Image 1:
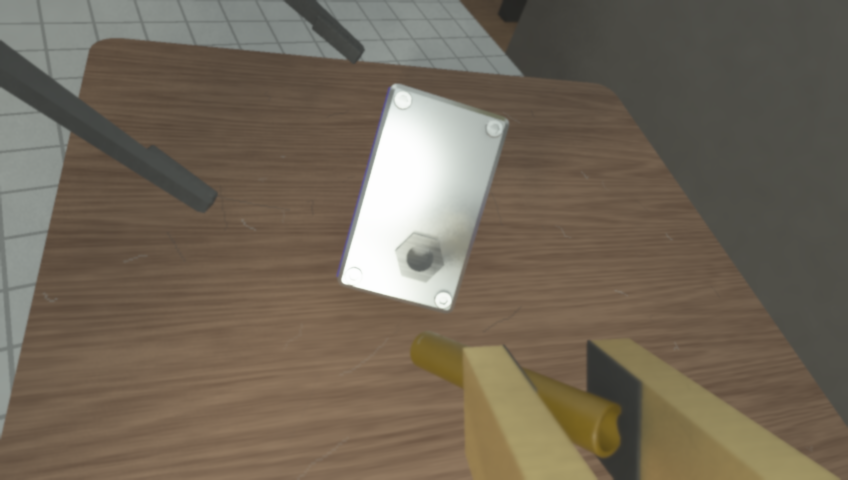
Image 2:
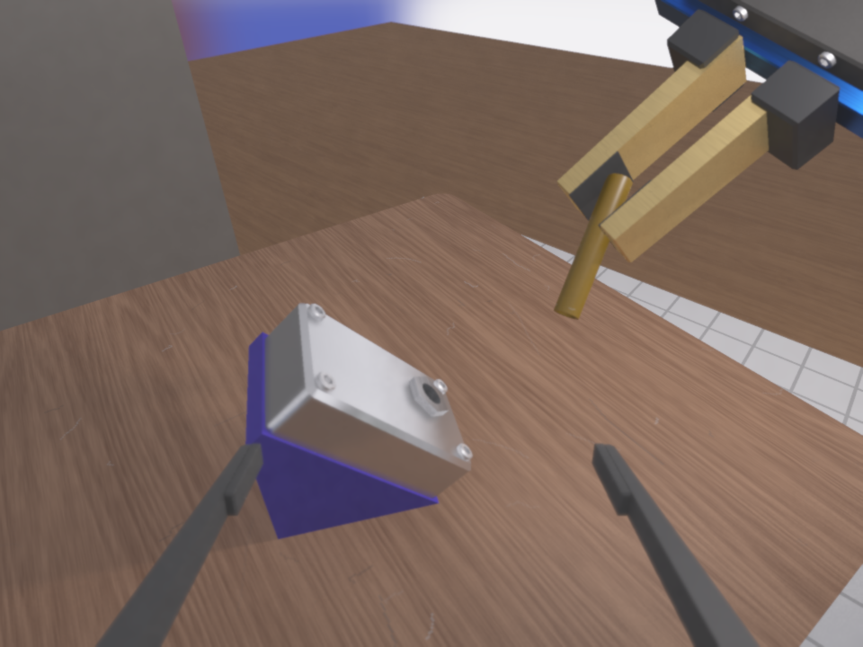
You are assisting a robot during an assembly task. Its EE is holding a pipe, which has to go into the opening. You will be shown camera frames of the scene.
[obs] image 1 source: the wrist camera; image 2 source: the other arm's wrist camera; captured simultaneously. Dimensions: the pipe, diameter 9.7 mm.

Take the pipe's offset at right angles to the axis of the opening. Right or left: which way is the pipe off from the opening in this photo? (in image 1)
It's off to the left.
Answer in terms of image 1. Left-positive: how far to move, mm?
-3.0 mm
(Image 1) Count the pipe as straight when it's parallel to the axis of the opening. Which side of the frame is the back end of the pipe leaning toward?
Right
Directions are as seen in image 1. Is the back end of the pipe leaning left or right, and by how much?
Right, 32°
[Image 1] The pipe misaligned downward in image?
Yes
